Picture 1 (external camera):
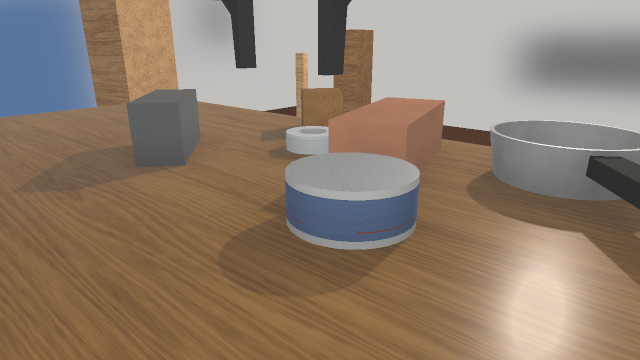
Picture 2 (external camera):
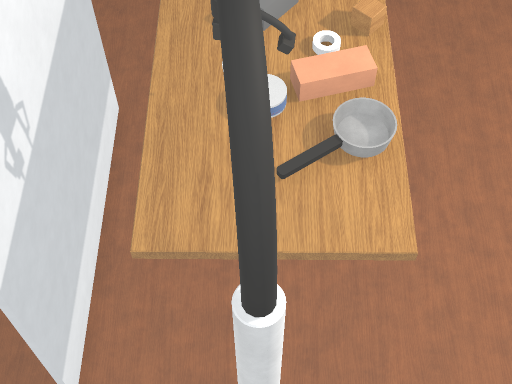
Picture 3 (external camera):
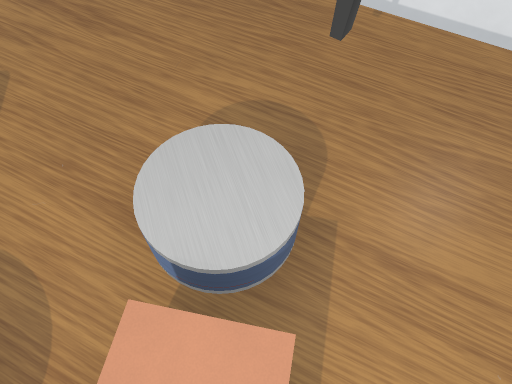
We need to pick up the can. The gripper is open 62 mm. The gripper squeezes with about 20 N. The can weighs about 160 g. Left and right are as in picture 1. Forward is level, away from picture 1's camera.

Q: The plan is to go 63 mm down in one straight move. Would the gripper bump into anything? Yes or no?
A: No
